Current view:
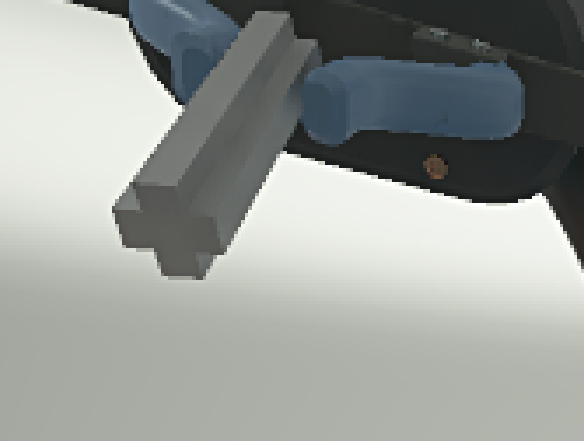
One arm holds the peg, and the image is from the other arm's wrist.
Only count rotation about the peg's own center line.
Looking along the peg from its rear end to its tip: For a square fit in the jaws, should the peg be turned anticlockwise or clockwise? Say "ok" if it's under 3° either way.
Anticlockwise
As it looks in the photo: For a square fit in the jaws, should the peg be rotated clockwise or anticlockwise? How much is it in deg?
Clockwise, 10°
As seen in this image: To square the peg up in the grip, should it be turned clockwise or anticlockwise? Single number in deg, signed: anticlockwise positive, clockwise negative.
-10
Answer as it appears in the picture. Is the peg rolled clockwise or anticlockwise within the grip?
Anticlockwise
